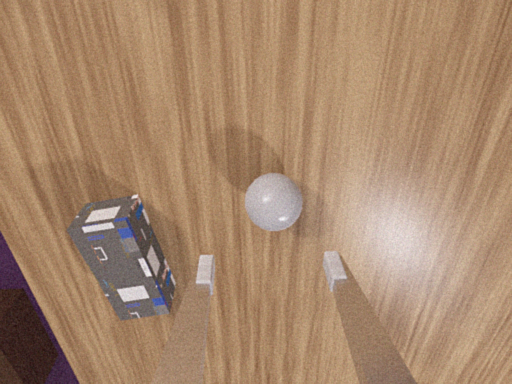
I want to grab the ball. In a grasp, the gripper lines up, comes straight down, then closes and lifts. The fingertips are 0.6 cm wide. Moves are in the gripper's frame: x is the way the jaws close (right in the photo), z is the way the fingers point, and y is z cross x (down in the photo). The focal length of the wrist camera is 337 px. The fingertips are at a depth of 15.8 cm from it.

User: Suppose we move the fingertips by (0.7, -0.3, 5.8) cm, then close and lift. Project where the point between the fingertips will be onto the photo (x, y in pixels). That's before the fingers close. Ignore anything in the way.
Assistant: (274, 189)

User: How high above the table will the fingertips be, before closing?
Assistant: 2.7 cm

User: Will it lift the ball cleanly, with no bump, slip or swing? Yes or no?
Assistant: No

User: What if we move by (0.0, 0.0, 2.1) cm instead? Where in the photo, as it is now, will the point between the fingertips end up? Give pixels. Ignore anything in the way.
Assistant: (266, 231)

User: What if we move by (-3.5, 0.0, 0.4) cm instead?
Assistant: (195, 256)

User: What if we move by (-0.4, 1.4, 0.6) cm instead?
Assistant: (259, 272)

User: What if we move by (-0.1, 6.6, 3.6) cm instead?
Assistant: (262, 296)

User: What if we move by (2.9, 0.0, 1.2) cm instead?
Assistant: (325, 241)

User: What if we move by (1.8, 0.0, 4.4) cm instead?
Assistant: (294, 206)

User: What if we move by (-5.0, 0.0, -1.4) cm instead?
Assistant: (154, 286)
